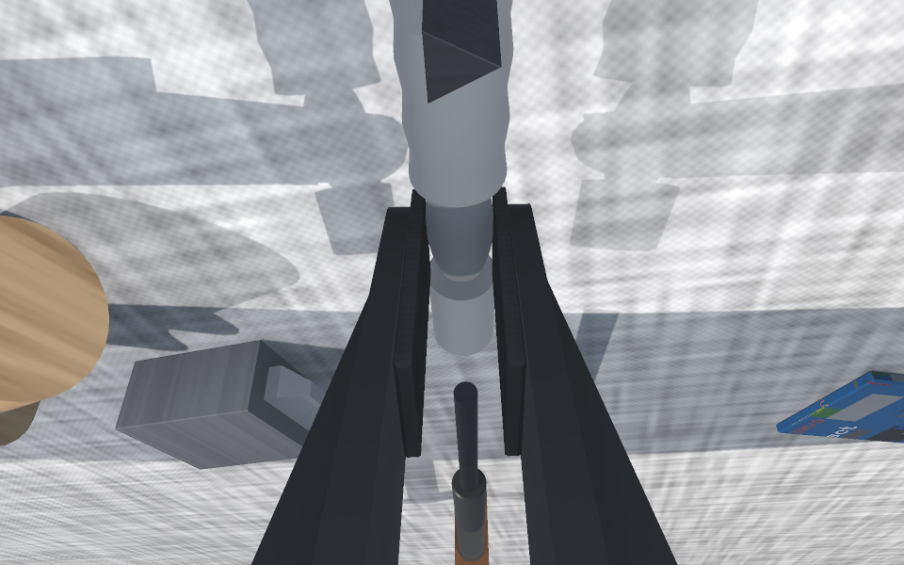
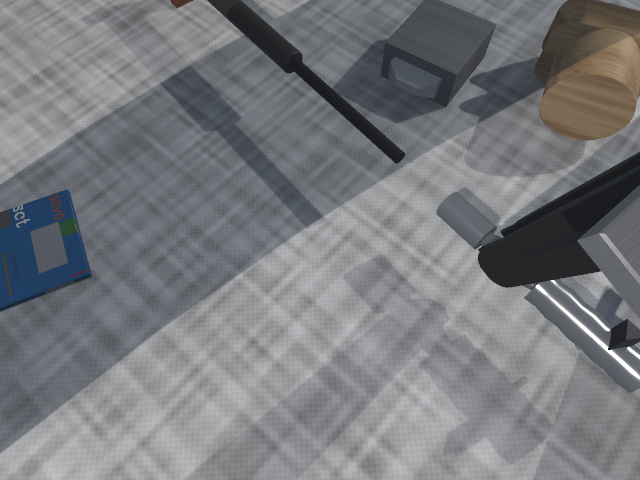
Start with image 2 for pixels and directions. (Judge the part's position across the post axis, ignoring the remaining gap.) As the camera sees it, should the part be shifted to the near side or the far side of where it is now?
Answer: the near side
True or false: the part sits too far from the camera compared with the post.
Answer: True
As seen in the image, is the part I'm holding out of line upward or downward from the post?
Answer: downward
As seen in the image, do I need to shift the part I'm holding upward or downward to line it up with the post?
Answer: upward
